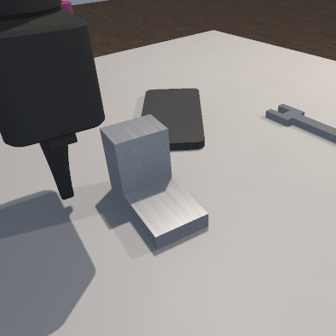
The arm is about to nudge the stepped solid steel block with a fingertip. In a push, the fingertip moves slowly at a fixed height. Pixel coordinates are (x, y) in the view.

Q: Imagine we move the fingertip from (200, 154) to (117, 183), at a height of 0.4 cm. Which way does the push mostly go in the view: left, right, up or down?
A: left

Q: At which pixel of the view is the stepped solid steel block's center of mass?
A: (145, 173)

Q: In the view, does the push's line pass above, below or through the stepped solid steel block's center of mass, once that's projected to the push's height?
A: Above it

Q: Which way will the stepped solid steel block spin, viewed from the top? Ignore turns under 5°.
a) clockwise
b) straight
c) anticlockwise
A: c
